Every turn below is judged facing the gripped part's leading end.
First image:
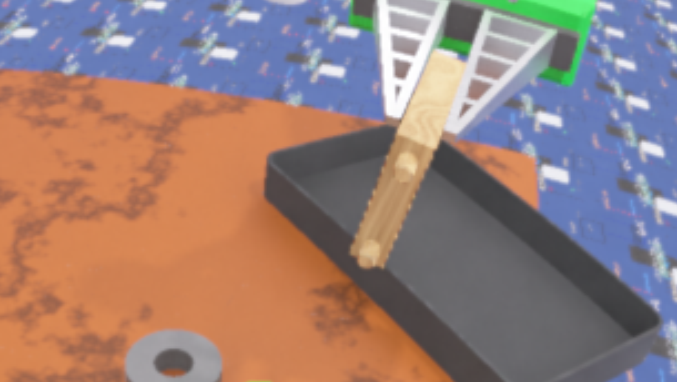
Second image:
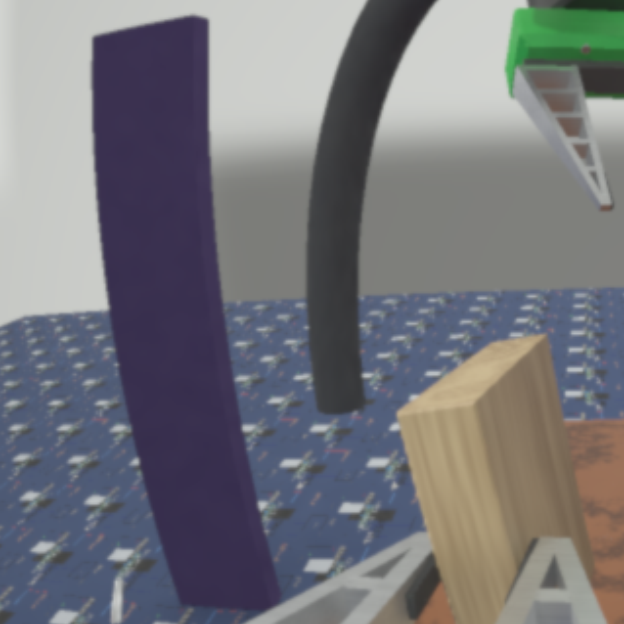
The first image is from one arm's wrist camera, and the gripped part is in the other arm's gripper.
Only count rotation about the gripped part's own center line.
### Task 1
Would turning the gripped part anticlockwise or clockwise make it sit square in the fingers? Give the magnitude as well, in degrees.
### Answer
anticlockwise, 9°
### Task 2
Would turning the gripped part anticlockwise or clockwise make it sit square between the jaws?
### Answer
anticlockwise
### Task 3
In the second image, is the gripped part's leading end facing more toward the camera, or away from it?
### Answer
away
